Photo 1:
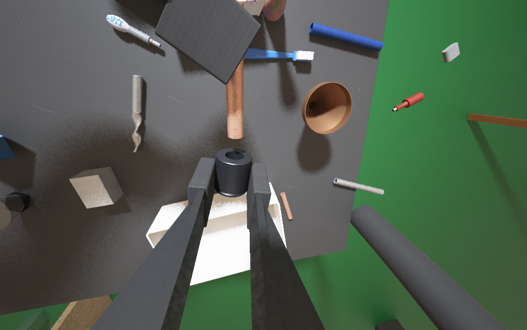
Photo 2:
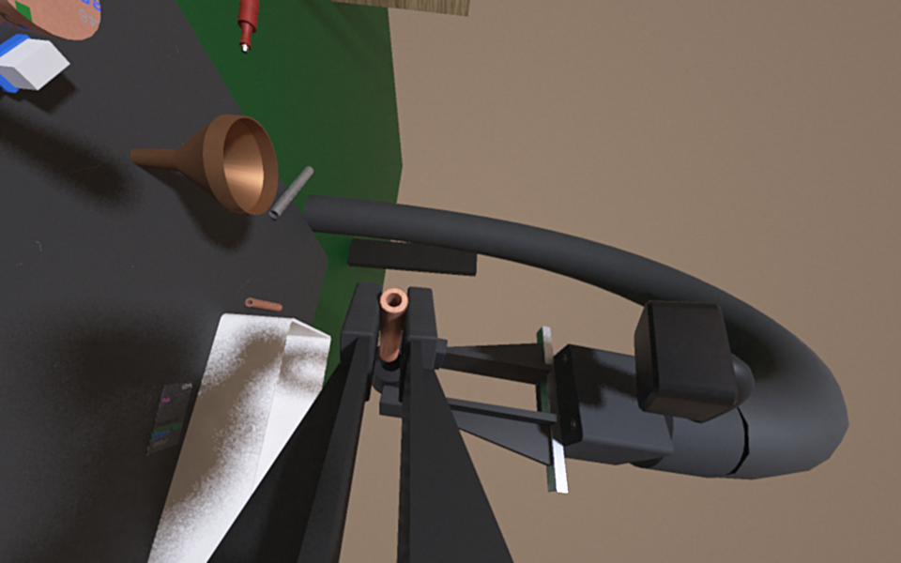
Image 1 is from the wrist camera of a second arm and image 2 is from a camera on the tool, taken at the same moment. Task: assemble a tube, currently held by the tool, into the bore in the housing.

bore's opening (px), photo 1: [234, 155]
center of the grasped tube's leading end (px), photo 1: [235, 136]
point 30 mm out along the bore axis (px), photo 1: [240, 103]
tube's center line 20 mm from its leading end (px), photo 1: [234, 99]
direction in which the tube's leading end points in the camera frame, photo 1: [-0.06, 0.86, 0.50]
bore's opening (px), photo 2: [391, 360]
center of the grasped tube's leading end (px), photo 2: [388, 352]
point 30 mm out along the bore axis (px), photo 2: [394, 334]
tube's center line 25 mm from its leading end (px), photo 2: [390, 334]
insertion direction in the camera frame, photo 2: [-0.19, 0.58, 0.79]
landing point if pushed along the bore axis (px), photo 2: [388, 361]
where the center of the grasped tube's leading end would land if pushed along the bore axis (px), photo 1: [233, 154]
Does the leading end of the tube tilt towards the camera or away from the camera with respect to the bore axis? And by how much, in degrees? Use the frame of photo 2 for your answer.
7 degrees away
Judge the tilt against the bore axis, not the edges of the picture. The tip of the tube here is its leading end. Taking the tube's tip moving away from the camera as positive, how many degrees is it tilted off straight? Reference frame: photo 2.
7°
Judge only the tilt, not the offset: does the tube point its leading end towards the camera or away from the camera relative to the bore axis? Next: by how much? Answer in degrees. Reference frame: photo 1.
1 degree away
